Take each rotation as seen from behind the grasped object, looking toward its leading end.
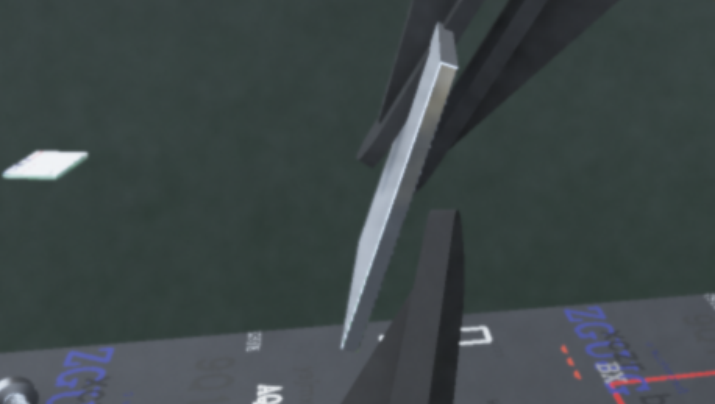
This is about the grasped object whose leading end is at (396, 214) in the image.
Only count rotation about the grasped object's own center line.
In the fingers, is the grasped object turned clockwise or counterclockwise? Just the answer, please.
Clockwise
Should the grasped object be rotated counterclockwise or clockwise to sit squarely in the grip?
Counterclockwise
